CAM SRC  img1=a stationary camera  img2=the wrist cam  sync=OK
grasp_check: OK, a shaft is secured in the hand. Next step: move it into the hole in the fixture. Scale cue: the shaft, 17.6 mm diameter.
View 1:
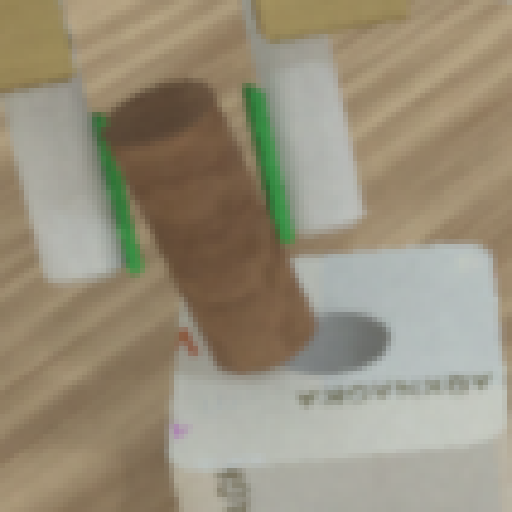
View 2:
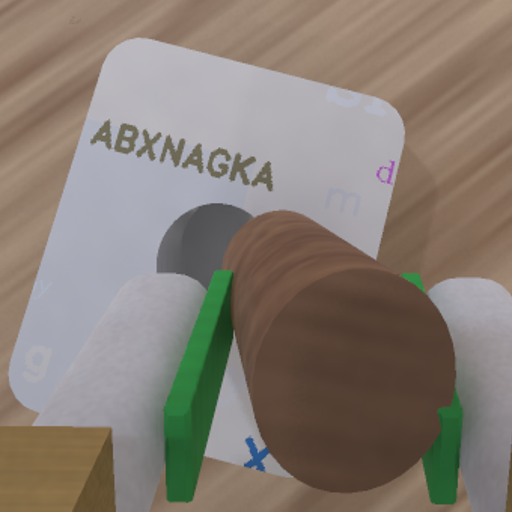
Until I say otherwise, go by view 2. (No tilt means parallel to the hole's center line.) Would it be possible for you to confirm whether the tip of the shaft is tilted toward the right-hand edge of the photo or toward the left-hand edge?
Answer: It is tilted toward the left-hand edge.
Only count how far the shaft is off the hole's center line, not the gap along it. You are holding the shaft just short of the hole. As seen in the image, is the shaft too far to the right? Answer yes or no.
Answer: Yes
